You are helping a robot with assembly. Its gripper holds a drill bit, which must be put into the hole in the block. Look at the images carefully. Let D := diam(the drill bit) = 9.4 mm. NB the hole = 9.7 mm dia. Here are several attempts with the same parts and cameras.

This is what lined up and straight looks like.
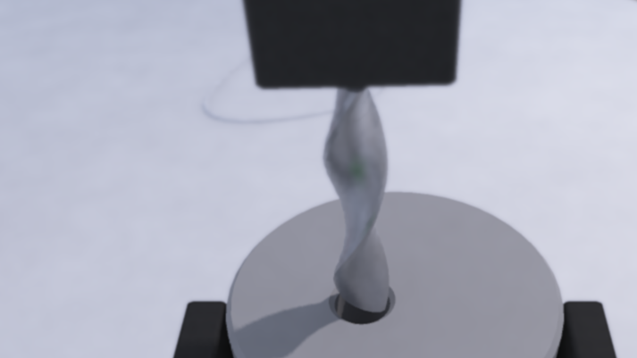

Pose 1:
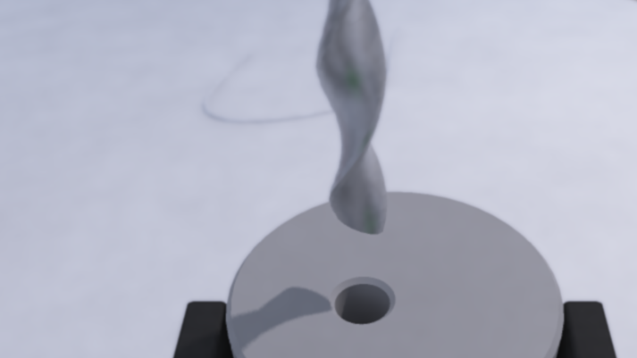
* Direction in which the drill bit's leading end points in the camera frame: [0.00, 0.72, 0.70]
